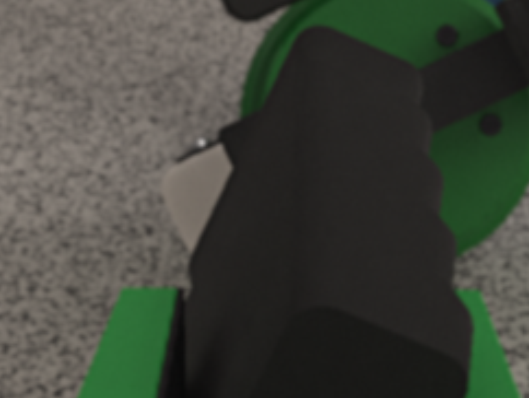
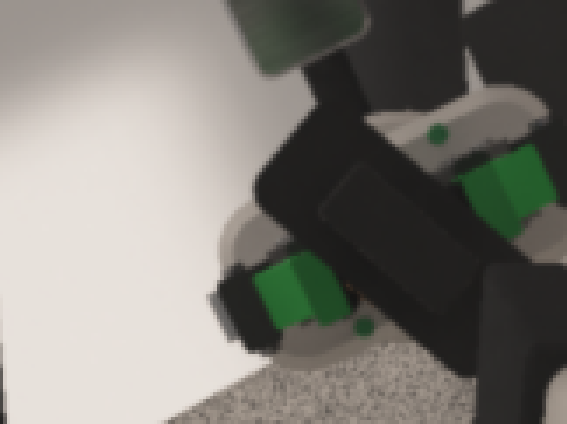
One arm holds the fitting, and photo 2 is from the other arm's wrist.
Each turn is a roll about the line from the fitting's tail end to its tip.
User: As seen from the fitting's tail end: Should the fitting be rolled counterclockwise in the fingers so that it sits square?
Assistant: Yes
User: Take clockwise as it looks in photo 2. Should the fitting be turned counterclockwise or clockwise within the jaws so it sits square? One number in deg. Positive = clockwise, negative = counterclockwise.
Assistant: 24.1
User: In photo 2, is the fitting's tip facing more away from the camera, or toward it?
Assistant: Toward
